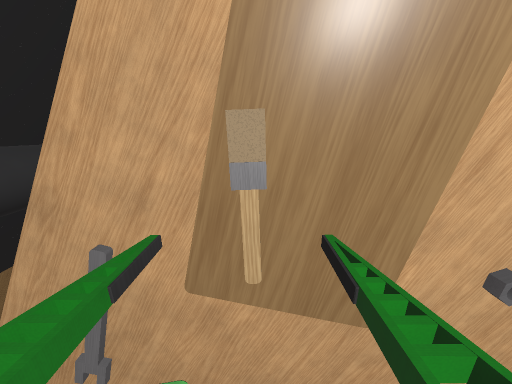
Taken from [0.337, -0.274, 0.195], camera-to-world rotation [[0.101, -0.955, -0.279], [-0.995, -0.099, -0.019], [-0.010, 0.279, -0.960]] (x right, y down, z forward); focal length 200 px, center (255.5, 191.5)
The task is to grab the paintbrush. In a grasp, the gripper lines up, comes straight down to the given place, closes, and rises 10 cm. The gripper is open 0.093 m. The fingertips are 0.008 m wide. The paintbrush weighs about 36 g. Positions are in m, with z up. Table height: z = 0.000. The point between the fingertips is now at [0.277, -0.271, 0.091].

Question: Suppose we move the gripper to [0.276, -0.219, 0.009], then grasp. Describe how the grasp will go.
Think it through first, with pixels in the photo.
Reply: Open fingertips: [147, 193] and [242, 192]
Their height above the table: 0.009 m
Way in: a finger hits the paintbrush at [243, 190].
Answer: A finger hits the paintbrush on the way in.

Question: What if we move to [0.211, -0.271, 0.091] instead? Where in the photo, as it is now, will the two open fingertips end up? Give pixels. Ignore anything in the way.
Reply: [164, 326] and [302, 327]

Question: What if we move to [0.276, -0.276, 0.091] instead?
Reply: [170, 242] and [329, 241]

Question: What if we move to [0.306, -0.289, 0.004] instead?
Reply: [221, 169] and [317, 168]

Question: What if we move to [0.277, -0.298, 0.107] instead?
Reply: [200, 261] and [382, 261]

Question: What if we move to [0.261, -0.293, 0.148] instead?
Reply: [152, 377] and [432, 379]

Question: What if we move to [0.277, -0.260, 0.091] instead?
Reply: [143, 239] and [303, 238]

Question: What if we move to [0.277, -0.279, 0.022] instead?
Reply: [205, 203] and [307, 202]
